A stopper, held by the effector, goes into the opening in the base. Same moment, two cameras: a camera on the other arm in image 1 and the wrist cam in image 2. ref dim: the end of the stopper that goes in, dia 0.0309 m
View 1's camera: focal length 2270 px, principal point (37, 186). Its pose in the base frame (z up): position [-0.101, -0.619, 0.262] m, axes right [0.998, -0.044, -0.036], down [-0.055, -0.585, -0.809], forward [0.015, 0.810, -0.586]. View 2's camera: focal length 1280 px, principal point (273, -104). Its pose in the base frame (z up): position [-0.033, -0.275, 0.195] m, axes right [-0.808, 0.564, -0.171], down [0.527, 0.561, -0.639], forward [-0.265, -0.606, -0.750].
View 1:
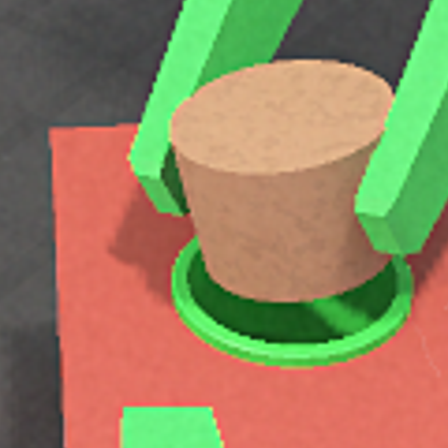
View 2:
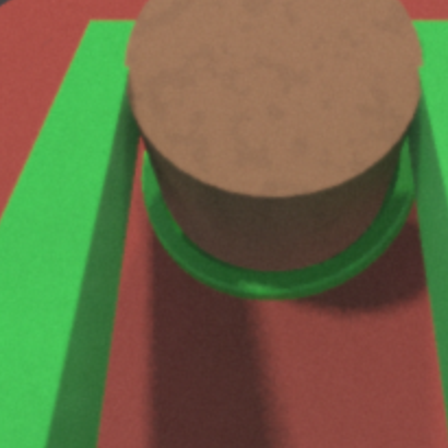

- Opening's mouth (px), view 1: (292, 278)
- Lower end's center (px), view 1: (300, 247)
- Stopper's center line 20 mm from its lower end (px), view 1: (283, 131)
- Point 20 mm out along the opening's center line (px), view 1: (296, 168)
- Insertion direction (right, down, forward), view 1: [0.04, 0.81, 0.59]
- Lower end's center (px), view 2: (273, 160)
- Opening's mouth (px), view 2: (277, 157)
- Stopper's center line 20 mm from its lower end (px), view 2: (273, 74)
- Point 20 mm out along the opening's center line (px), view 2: (248, 72)
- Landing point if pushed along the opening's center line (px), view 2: (278, 175)
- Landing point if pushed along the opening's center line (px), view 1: (299, 268)
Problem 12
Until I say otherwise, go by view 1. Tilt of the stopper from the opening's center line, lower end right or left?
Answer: Right
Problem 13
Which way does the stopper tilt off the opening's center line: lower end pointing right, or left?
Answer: Right
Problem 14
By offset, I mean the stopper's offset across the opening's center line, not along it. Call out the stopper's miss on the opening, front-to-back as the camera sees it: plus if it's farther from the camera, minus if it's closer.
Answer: +2 mm
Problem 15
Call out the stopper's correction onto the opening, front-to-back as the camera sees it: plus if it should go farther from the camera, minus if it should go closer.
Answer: -2 mm
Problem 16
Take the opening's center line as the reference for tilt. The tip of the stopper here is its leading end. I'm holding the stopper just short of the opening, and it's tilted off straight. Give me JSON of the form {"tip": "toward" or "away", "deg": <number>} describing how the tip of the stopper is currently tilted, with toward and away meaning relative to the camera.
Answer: {"tip": "toward", "deg": 5}
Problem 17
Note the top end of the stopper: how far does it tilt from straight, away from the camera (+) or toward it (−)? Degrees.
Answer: 5°
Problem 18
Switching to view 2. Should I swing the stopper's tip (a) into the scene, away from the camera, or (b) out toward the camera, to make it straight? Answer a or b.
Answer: b
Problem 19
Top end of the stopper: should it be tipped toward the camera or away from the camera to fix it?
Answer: away
